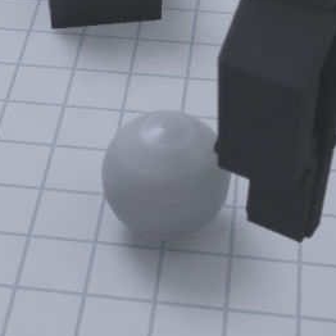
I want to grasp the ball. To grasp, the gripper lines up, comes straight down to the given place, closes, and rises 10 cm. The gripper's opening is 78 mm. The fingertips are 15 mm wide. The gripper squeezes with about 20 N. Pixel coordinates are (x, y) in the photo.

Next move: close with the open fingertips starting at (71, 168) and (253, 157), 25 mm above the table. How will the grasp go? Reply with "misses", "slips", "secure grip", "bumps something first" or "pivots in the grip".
secure grip
